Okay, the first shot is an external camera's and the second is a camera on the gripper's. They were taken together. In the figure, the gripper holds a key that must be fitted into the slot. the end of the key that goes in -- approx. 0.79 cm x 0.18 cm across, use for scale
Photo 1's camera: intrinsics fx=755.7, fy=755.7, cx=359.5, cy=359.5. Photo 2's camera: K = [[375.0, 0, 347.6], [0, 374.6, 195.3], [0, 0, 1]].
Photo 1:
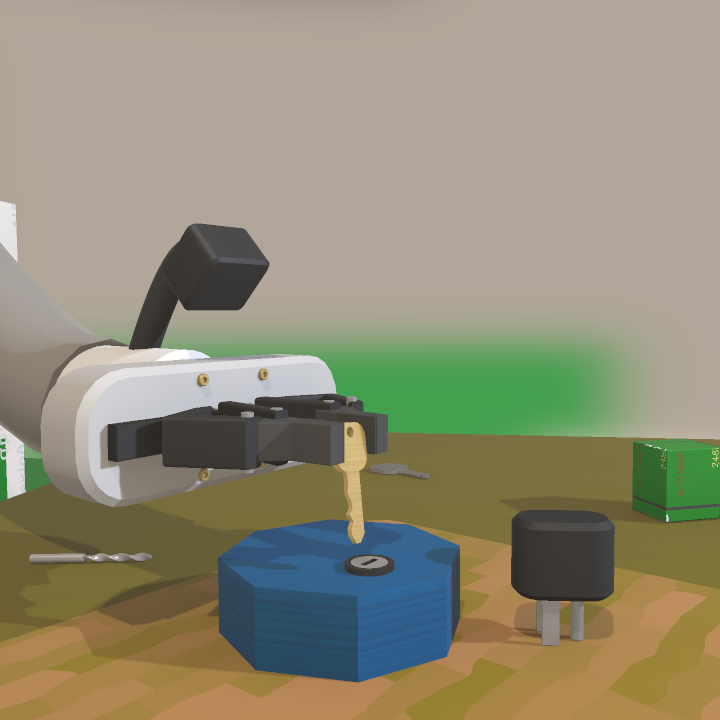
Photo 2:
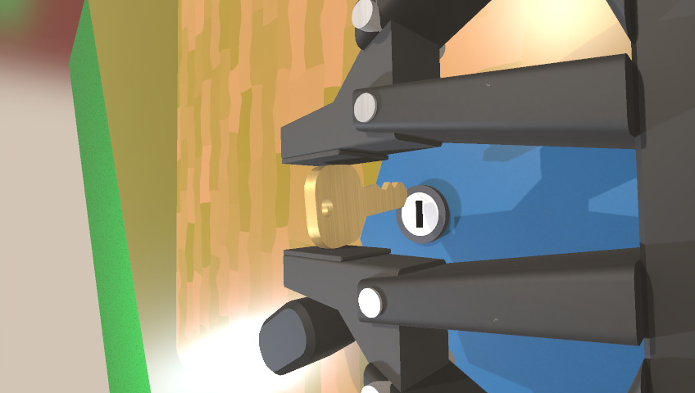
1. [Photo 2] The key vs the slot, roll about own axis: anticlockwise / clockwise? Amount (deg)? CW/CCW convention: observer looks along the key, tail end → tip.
0.0 degrees

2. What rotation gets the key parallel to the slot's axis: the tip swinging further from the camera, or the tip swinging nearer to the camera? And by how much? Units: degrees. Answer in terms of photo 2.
Nearer, 10.0 degrees

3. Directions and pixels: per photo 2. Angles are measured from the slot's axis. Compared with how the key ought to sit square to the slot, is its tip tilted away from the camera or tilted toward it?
Away from the camera

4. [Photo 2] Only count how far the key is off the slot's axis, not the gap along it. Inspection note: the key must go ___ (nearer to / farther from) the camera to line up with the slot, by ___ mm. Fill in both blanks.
Farther from, 0.7 mm

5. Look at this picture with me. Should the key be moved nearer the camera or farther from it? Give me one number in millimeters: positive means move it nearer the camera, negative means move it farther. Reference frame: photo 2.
-0.7 mm

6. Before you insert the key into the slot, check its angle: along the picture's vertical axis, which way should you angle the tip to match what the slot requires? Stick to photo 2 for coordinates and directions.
Down
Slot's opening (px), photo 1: (369, 562)
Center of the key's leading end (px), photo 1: (356, 543)
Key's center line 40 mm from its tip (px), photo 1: (347, 433)
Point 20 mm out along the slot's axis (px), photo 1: (368, 509)
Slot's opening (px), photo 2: (419, 214)
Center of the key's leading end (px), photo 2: (404, 192)
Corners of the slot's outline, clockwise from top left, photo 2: (415, 200), (422, 200), (423, 227), (416, 227)
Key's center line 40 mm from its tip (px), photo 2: (323, 207)
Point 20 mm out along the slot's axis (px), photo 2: (379, 216)
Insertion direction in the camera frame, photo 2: [0.70, 0.00, 0.72]
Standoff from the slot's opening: 8.7 mm
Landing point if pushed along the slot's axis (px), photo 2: (420, 193)
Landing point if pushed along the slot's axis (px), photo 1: (357, 566)

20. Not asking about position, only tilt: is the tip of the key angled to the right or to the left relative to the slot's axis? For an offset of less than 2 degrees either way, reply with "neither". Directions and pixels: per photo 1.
Right

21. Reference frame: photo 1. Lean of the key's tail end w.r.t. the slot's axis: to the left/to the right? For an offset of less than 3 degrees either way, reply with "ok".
Left

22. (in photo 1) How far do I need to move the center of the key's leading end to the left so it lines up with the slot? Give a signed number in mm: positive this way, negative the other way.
-4.6

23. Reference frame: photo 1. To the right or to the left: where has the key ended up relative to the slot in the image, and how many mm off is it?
To the left, 4.6 mm

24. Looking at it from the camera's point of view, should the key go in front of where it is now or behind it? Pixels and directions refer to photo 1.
behind

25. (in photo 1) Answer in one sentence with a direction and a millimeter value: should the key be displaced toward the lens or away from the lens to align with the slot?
It should be displaced 5.0 mm away from the lens.
